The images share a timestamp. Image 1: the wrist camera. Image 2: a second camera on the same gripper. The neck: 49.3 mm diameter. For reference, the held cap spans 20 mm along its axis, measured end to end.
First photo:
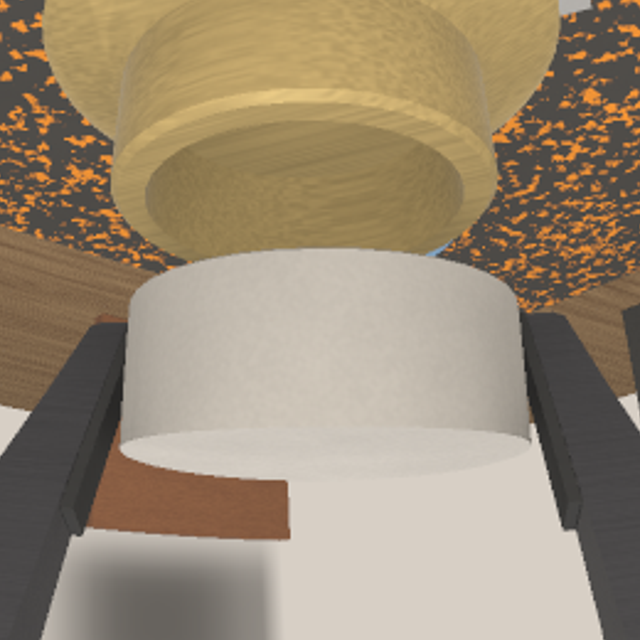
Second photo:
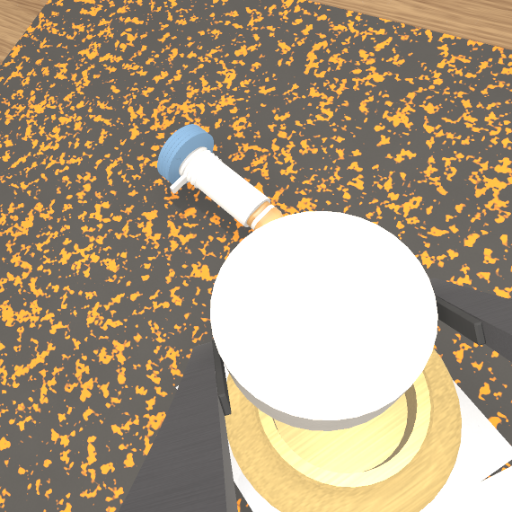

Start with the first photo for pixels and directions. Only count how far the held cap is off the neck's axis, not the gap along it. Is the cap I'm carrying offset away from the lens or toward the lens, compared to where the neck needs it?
It's offset away from the lens.
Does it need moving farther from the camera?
No.
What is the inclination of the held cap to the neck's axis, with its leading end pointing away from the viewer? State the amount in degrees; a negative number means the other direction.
-2
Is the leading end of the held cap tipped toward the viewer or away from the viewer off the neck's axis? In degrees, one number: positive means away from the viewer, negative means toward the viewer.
-2
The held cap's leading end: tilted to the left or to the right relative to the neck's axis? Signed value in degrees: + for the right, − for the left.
2
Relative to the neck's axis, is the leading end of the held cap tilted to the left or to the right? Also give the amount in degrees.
2° right
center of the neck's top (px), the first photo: (304, 207)
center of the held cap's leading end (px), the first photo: (323, 319)
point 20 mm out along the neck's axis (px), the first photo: (309, 360)
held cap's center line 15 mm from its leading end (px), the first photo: (325, 423)
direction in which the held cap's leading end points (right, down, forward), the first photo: [-0.03, -0.85, 0.52]
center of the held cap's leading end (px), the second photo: (316, 331)
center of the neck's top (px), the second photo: (340, 397)
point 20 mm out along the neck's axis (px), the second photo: (344, 385)
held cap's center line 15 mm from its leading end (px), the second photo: (318, 314)
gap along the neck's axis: 9 mm
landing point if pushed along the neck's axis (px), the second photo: (315, 338)
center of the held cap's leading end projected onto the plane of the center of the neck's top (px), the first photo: (321, 263)
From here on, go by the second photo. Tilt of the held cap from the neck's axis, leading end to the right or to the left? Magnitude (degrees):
1° left
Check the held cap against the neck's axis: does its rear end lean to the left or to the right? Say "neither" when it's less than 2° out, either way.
neither
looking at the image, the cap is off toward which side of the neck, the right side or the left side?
the left side
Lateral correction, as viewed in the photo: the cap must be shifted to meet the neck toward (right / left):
Right
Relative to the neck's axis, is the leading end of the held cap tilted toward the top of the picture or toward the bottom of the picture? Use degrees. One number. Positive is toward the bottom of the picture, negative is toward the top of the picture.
2
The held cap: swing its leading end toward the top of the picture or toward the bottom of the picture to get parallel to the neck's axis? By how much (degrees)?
2° up
